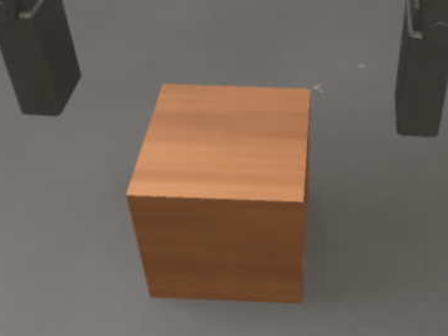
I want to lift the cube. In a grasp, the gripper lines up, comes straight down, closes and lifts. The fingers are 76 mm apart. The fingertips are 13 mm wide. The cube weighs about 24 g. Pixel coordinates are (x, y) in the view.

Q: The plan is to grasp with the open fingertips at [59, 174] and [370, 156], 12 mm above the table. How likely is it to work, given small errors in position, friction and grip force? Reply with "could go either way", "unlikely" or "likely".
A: likely
